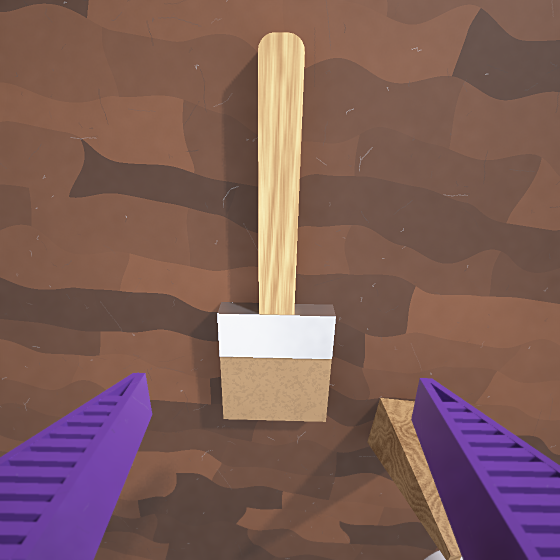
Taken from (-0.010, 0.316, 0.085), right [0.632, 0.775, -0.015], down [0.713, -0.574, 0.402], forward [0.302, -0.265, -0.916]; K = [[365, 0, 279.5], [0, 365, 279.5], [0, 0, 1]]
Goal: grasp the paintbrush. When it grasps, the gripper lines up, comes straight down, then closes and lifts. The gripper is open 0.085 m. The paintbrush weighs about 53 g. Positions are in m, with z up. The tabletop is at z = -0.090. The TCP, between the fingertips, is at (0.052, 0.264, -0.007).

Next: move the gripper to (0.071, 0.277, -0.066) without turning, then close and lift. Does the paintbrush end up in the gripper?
No

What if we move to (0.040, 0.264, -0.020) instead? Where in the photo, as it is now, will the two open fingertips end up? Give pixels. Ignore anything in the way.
(135, 346) and (384, 350)

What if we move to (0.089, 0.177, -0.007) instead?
(72, 552) and (278, 557)

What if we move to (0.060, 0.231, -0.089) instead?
(170, 330) and (322, 332)
